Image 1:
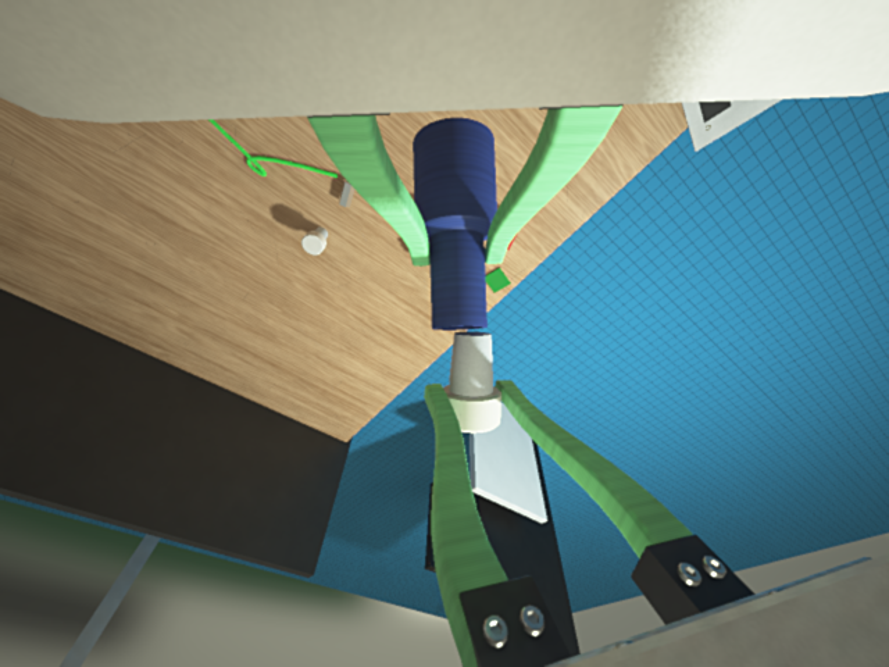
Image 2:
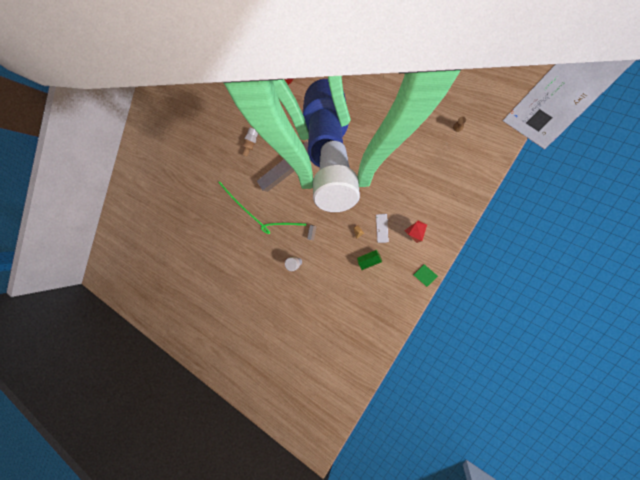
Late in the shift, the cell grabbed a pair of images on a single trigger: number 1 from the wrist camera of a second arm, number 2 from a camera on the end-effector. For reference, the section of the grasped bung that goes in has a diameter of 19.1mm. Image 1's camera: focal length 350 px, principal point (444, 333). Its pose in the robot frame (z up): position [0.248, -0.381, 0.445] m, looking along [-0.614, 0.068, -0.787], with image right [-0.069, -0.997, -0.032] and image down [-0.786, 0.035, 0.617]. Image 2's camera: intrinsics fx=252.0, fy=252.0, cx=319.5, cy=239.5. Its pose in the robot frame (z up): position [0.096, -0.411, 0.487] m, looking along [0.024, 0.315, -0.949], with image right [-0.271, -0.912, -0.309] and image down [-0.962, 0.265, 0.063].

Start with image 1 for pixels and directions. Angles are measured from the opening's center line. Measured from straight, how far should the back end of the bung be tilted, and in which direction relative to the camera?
11°, toward the camera

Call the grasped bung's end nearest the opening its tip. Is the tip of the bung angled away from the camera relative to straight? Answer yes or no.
no

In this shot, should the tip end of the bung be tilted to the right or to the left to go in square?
It should be tilted to the left.

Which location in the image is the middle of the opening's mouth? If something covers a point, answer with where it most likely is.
(459, 328)

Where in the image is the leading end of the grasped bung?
(472, 333)

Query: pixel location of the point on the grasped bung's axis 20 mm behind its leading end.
(471, 378)

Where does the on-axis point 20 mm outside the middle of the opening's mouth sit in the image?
(461, 374)

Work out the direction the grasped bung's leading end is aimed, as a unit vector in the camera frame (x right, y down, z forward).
[0.02, -0.99, -0.13]

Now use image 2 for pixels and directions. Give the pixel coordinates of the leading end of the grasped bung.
(333, 151)

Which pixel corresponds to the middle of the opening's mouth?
(325, 152)

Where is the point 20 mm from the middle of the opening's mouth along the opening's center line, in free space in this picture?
(326, 170)

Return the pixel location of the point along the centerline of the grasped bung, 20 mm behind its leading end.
(334, 174)

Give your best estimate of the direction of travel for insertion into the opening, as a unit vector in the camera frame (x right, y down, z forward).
[0.00, -0.76, 0.65]

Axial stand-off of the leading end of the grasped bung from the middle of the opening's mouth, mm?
3 mm

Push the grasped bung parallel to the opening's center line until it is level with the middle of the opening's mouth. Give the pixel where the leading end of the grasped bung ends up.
(333, 149)

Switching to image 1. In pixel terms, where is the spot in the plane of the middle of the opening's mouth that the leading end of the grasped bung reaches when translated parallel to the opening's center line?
(472, 327)
